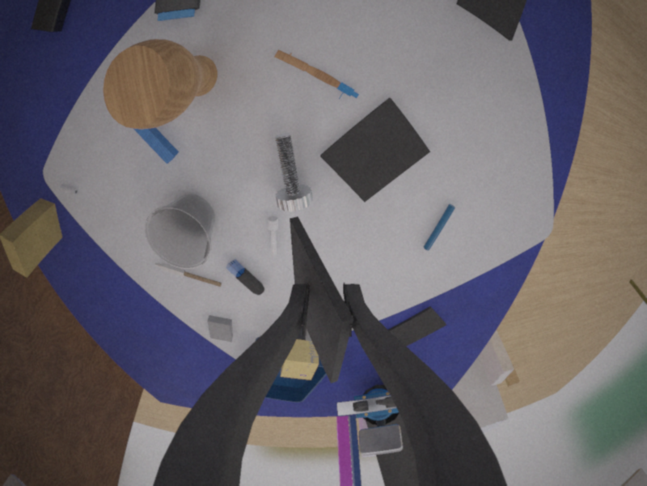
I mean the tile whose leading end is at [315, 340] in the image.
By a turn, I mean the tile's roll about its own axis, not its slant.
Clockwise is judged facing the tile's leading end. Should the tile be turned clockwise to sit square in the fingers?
no

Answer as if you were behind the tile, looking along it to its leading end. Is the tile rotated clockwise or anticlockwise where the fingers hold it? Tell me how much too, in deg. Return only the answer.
anticlockwise, 22°
